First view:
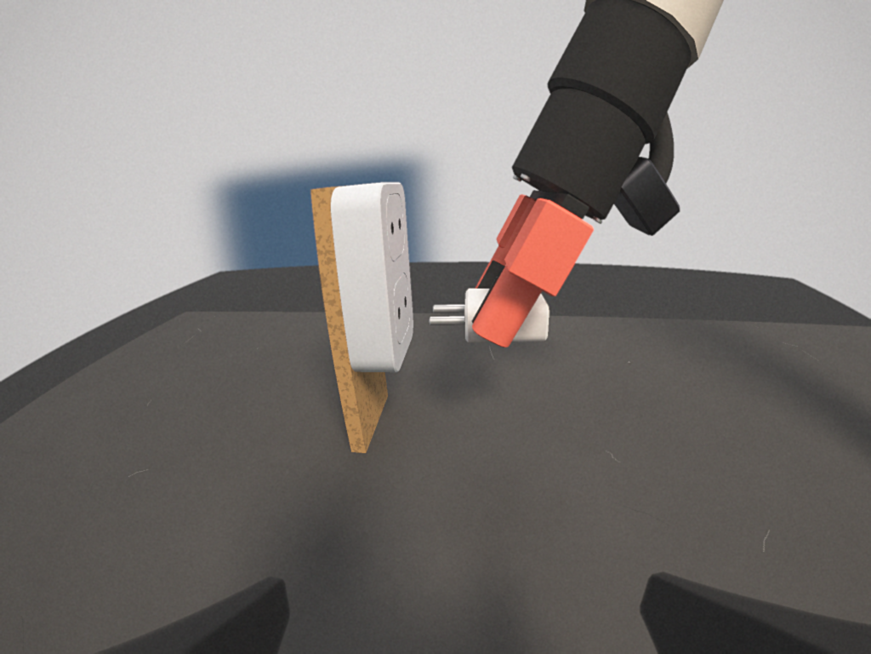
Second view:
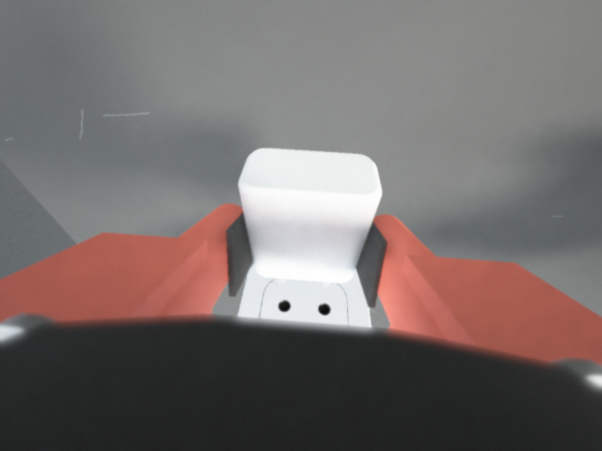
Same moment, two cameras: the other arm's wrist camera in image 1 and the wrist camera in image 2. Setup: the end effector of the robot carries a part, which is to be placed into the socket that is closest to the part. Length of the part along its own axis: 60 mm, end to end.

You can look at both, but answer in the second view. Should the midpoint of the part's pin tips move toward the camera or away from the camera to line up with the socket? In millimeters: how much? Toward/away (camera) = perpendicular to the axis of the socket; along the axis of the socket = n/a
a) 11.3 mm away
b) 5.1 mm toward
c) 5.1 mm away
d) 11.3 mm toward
b
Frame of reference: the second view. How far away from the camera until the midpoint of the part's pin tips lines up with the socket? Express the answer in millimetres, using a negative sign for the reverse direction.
-5.1
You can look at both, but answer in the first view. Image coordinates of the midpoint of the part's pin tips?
(431, 314)
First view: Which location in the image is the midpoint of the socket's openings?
(402, 307)
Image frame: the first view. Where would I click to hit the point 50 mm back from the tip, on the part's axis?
(524, 313)
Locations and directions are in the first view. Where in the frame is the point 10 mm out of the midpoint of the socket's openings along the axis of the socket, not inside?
(420, 307)
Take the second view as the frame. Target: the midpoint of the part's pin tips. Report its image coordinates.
(302, 281)
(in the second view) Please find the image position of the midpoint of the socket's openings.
(304, 307)
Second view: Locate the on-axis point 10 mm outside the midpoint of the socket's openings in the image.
(305, 298)
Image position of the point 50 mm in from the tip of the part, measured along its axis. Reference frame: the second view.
(308, 197)
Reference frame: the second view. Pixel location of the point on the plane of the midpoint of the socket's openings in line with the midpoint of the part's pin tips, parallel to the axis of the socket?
(301, 297)
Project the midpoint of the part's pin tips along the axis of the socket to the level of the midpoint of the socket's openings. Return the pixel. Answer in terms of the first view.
(403, 315)
